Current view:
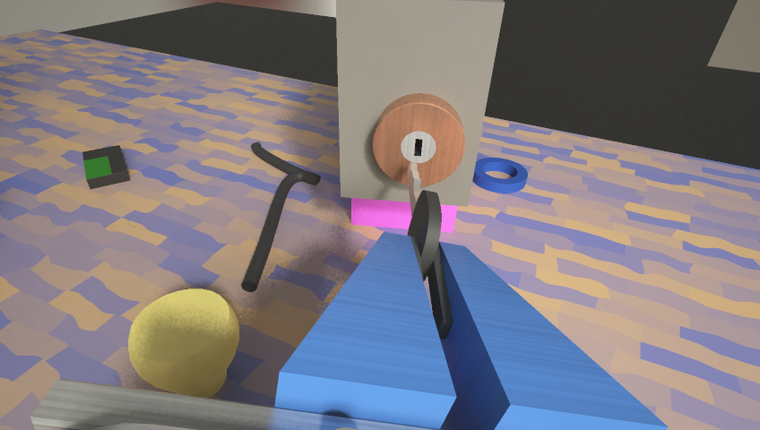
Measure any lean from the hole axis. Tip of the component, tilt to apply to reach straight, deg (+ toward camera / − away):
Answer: 2°
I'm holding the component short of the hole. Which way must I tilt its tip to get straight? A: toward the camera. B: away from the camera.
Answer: A
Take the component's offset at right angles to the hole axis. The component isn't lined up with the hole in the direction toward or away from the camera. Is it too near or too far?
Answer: Too far
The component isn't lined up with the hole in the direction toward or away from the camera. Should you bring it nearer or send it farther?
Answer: Nearer
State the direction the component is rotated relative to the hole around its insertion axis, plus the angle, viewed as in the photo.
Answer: clockwise, 10°
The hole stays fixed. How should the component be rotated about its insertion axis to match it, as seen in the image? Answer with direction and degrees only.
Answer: counterclockwise 10 degrees
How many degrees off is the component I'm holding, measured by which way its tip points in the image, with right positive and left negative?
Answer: -5°
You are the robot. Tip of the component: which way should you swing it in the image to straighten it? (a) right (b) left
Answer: a
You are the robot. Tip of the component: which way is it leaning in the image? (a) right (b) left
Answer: b
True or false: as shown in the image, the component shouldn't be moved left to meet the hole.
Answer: True
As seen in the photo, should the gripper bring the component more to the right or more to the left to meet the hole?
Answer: It should bring it more to the right.
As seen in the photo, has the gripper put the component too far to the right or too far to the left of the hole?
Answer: It has put it too far to the left.
